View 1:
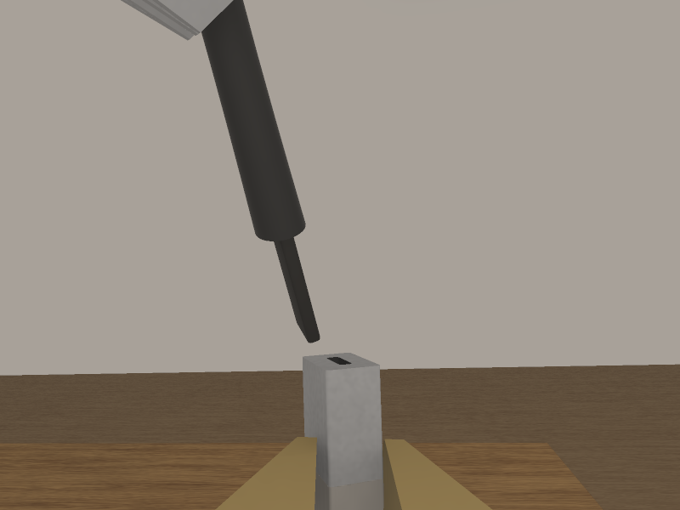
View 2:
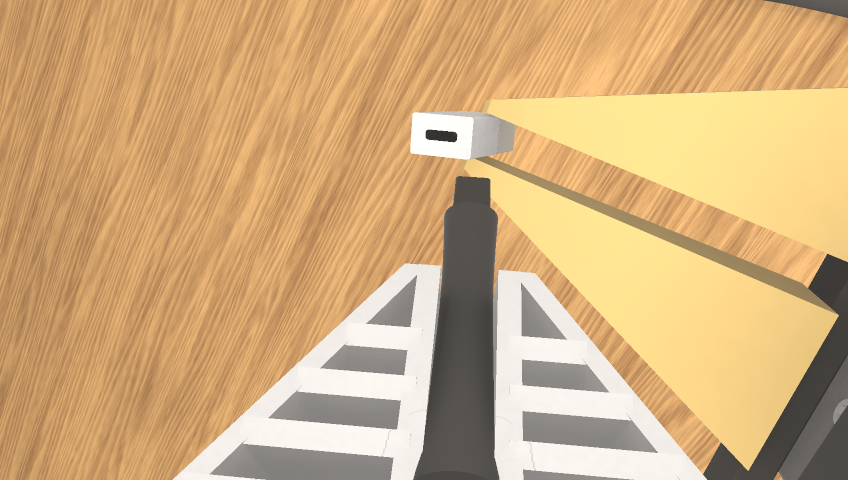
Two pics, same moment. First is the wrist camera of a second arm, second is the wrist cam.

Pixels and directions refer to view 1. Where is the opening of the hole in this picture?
[338, 360]
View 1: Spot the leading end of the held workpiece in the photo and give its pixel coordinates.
[308, 330]
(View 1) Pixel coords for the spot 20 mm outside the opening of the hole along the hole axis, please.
[334, 206]
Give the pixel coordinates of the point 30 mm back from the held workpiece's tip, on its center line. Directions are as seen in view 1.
[231, 50]
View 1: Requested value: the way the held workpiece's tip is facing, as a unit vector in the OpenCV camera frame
[0.21, 0.90, 0.39]
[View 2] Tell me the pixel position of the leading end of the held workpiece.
[473, 180]
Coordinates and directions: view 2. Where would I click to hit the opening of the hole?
[441, 135]
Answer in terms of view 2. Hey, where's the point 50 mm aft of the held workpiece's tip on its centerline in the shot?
[461, 393]
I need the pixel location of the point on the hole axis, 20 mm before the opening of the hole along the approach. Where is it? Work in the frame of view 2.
[387, 141]
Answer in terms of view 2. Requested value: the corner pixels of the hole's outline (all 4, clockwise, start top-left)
[425, 129], [457, 132], [456, 142], [425, 139]
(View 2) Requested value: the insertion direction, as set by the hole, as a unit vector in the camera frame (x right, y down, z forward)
[0.42, -0.16, 0.89]
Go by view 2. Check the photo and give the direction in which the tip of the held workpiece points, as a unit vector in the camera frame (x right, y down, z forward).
[0.09, -0.49, 0.87]
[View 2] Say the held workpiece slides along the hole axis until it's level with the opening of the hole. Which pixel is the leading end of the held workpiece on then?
[483, 177]
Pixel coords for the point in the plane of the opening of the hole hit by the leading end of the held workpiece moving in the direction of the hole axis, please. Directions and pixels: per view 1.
[309, 376]
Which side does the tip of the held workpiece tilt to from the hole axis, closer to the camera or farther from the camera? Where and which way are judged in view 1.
Farther
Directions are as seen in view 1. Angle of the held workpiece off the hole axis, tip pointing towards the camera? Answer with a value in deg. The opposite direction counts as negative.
-24.6
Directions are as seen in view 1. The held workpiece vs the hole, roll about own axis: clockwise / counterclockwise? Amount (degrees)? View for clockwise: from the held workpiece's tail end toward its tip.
Clockwise, 2.7°
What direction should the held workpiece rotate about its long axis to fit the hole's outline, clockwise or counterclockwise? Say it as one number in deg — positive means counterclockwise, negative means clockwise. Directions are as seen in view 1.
2.7
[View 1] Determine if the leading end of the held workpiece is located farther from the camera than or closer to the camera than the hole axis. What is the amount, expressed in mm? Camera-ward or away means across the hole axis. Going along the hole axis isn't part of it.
Closer, 9.7 mm
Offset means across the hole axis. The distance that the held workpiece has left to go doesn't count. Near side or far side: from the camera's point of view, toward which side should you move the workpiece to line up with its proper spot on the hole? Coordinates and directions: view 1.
Far side
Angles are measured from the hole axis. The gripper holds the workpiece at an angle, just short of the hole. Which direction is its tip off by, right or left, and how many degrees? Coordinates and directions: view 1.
Right, 11.2 degrees
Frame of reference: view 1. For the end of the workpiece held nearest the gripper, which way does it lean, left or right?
left
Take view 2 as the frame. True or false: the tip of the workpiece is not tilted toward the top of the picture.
False
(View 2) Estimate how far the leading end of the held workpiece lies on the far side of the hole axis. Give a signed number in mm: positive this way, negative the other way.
-6.3
